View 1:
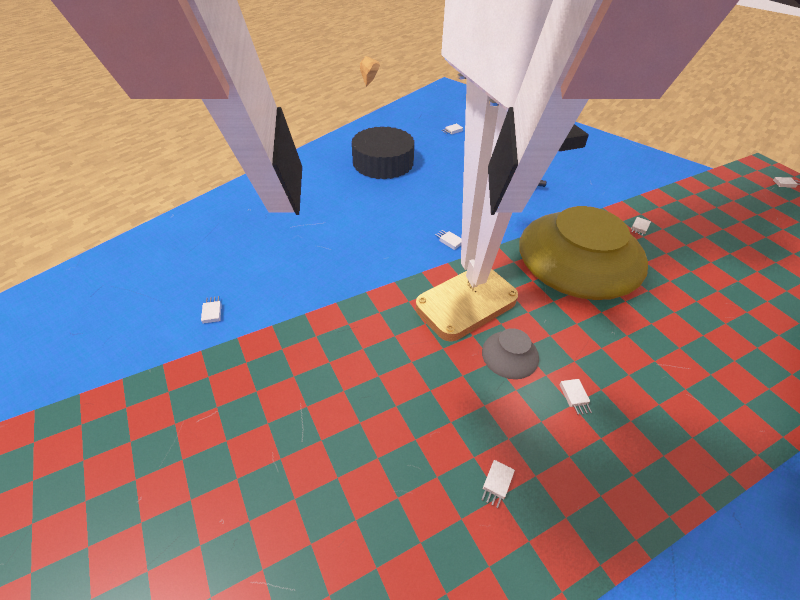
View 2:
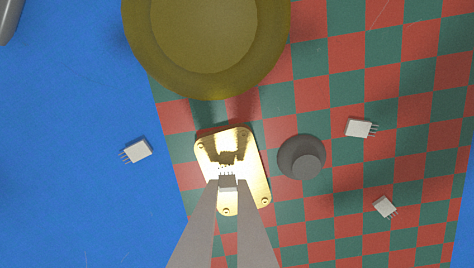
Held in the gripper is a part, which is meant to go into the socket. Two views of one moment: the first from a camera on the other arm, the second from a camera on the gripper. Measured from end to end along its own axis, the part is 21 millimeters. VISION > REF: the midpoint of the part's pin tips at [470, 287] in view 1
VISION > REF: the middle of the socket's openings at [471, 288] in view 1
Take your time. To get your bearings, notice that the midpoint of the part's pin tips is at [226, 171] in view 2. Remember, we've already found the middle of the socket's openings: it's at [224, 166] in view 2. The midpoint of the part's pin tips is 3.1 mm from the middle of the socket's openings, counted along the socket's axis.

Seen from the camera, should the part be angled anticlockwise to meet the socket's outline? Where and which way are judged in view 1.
Yes

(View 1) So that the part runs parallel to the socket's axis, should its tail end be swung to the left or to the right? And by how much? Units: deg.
1° left

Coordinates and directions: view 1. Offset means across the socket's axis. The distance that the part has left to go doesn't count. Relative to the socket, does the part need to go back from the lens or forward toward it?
Back from the lens, 2 mm.

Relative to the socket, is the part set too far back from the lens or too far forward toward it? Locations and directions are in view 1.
Too far forward toward the lens, 2 mm.

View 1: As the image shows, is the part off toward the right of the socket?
No
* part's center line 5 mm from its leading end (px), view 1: [471, 282]
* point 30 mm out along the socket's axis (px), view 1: [478, 255]
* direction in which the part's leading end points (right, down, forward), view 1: [-0.03, 0.64, 0.76]
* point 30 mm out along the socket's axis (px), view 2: [223, 192]
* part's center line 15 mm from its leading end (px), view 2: [227, 184]
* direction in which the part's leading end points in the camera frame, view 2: [-0.09, -0.39, 0.92]
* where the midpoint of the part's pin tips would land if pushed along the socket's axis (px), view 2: [226, 169]
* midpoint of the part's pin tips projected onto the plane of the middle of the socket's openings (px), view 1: [469, 290]
